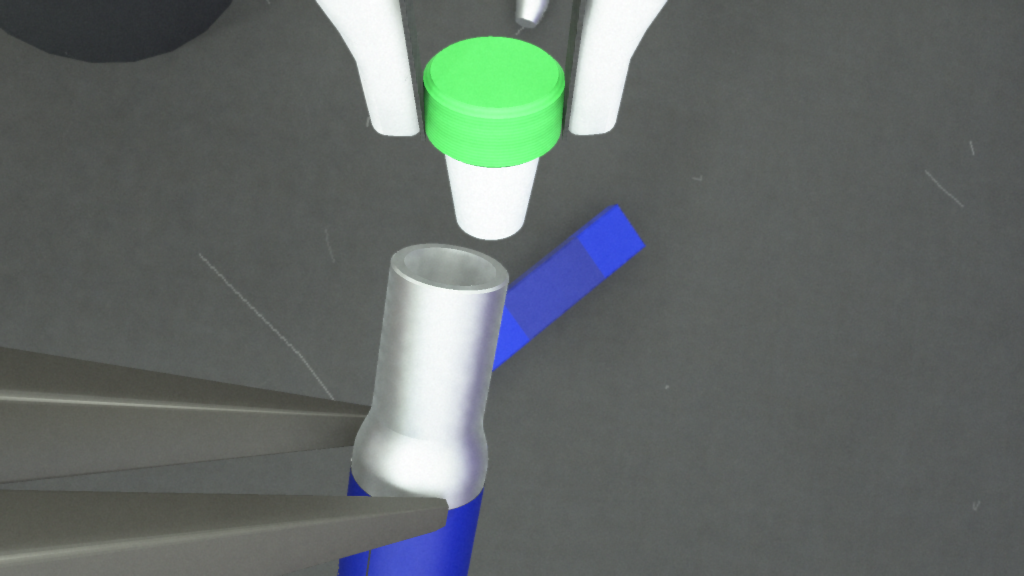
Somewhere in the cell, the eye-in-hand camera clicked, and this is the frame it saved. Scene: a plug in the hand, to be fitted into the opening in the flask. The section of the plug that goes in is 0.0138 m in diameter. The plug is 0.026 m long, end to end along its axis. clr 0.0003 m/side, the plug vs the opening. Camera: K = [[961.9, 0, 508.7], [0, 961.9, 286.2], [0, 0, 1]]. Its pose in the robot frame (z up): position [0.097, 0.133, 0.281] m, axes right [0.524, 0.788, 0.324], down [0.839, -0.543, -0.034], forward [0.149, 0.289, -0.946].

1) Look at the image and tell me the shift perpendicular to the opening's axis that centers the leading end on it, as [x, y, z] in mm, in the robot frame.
[-2.7, -4.6, 0.8]

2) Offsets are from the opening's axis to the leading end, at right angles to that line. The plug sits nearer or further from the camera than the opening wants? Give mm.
Further, 2.5 mm.

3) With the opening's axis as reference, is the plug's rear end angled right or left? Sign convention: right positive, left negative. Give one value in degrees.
-6.4

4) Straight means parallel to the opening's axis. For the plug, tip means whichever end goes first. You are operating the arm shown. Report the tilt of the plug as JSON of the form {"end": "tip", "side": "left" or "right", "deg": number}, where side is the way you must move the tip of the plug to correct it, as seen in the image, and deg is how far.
{"end": "tip", "side": "left", "deg": 6.4}

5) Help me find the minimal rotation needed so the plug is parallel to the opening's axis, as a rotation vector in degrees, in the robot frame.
[-16, -12, -11]

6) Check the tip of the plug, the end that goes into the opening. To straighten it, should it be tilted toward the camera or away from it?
Toward the camera

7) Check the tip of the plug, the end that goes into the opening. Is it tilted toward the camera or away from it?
Away from it
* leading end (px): (490, 216)
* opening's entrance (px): (450, 265)
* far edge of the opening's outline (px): (454, 249)
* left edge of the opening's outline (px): (404, 258)
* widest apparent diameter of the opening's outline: 93 px
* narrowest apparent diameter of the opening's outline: 36 px
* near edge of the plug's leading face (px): (488, 239)
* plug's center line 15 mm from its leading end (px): (492, 137)
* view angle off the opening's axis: 67.3 deg
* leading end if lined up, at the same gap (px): (458, 216)
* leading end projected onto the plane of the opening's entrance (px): (482, 264)
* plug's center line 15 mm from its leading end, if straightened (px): (506, 121)
